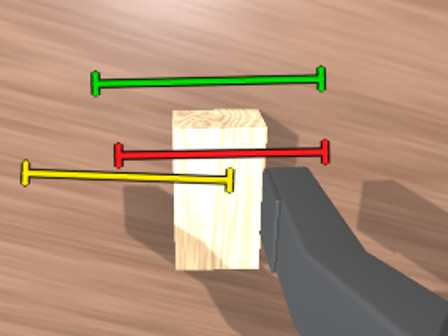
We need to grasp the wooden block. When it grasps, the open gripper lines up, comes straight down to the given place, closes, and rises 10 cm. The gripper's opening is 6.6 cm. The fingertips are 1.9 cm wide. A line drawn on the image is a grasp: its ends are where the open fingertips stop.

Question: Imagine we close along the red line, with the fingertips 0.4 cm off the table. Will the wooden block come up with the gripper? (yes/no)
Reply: yes
